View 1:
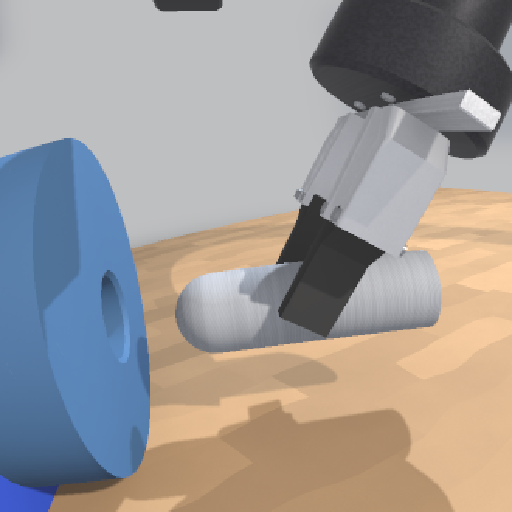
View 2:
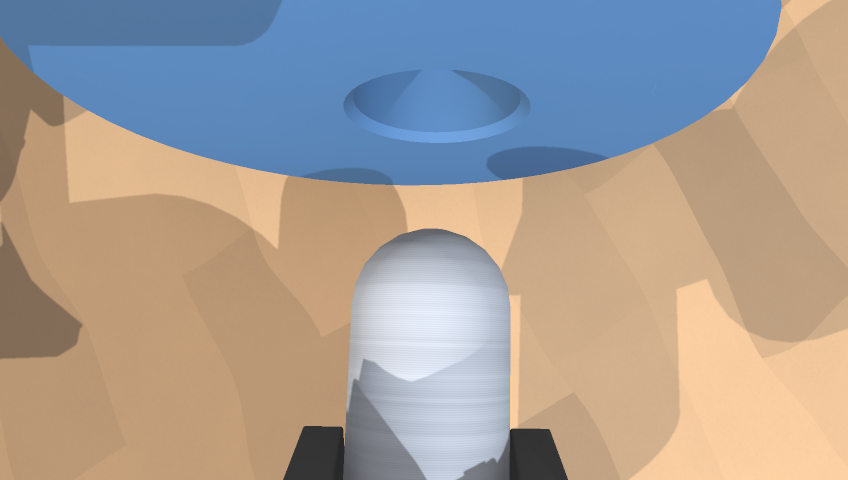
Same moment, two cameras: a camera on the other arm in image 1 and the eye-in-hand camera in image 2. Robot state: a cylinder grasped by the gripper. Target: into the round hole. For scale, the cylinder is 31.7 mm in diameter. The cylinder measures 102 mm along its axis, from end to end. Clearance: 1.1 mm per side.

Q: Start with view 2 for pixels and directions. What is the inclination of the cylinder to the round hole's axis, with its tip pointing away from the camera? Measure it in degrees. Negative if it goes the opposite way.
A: -1
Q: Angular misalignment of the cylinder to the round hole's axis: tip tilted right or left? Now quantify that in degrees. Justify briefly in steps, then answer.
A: Tip at (432, 231)
30 mm back along its center line: (428, 381)
If it were straight, that would be at (431, 381)
The difference has a component of 2.5 px left
At about 5.09 px/mm, that's 2.5 / 5.09 = 0.5 mm
Its tail end leans asin(0.5 / 30) = 1° that way, so its tip points right
Answer: right, 1°
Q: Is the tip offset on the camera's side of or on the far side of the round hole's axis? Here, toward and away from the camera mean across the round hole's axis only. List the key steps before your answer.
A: View 2: tip at (432, 231), round hole at (436, 111)
View 1: tip at (176, 318), round hole at (116, 316)
Let g be the gap along the axis, d the offset away from view 2's camera, and s the offset to the right in view 2
s ≈ -0.5 mm
In view 2 it looks 23.9 mm out along the axis: 0.92 g + 0.38 d = 23.9
In view 1 it looks 4.9 mm across the axis (down is positive): 0.95 d - 0.3 s = 4.9
Solving: g = 23.9 mm, d = 5.0 mm
Answer: far side
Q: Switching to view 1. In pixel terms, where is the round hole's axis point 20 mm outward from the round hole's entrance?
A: (165, 307)
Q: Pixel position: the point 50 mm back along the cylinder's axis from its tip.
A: (303, 301)
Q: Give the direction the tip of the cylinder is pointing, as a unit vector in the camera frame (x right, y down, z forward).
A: [-0.99, 0.13, 0.02]
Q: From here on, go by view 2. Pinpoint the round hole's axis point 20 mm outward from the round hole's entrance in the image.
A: (435, 207)
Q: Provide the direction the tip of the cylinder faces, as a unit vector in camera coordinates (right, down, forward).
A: [0.03, -0.99, 0.16]
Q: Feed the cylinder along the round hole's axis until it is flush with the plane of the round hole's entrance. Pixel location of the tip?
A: (434, 120)
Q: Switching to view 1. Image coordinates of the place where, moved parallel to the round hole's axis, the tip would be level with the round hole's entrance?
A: (119, 328)
